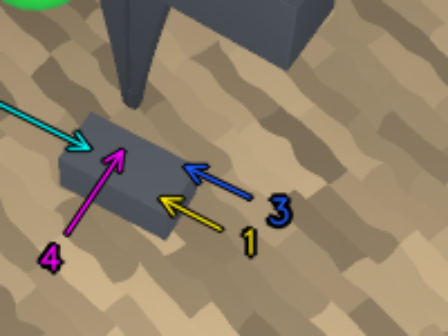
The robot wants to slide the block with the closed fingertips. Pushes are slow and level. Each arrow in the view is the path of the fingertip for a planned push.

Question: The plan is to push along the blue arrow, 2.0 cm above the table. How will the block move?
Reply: It slides, and turns counterclockwise by about 5° (seen from above).
